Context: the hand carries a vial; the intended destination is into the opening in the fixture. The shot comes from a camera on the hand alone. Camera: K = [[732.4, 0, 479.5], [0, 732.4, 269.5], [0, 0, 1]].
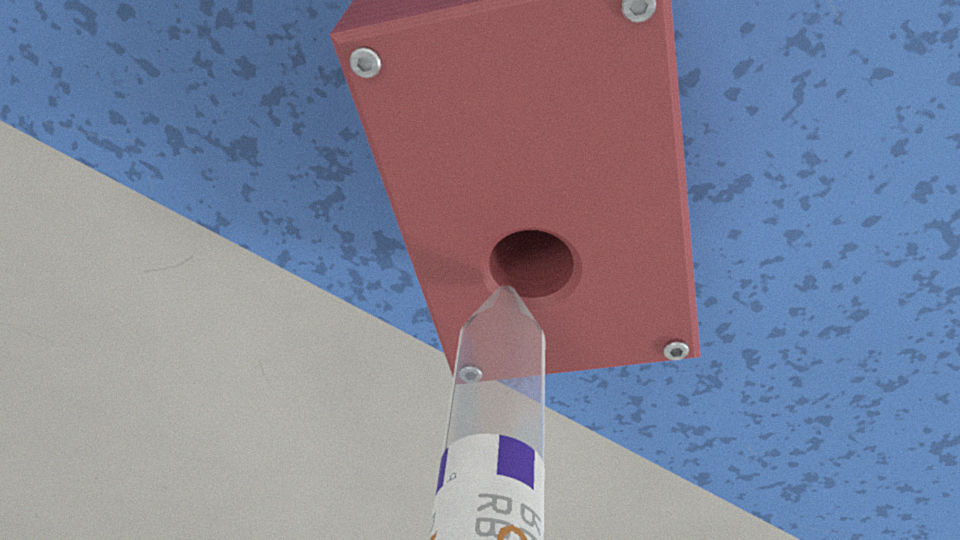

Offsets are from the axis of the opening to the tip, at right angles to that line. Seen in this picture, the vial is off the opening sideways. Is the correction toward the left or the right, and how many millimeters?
Toward the right, 5.0 mm
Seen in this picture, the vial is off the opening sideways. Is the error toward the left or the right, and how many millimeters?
Toward the left, 5.0 mm
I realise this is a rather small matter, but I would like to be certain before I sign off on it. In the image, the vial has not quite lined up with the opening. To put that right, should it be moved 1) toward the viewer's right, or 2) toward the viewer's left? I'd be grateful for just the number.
1
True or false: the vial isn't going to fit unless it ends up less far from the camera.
True
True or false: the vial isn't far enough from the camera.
False
